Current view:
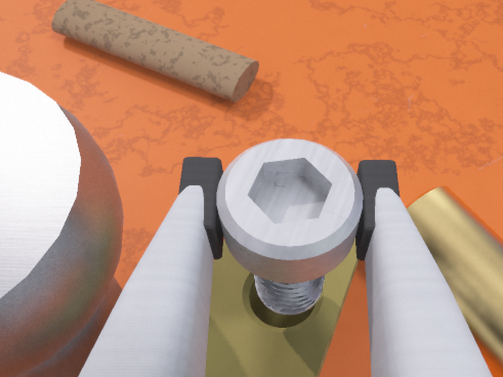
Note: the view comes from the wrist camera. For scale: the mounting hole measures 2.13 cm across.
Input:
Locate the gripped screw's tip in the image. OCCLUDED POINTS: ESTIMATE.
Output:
[289, 285]

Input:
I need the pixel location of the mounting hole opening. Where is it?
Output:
[282, 293]

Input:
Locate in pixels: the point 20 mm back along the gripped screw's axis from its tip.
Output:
[289, 253]

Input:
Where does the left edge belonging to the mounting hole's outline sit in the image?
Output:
[248, 293]

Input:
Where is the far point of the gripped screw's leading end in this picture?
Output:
[289, 258]

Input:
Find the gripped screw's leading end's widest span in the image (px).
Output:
61

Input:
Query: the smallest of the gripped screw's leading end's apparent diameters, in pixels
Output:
56

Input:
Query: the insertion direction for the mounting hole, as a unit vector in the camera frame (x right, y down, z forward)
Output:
[-0.04, 0.48, 0.88]

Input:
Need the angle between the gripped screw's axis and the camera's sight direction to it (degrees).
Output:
24

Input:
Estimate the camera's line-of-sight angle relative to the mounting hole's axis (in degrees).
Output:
23

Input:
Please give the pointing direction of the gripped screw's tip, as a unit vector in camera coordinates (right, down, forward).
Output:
[-0.04, 0.48, 0.88]

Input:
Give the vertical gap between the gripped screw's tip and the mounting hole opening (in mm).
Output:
8.5

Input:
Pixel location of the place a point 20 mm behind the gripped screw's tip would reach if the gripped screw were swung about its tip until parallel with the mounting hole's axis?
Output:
[289, 253]

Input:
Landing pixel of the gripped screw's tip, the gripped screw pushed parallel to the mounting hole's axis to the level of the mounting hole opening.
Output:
[289, 296]

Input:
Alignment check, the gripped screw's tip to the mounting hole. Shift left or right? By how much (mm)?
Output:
2.0 mm left
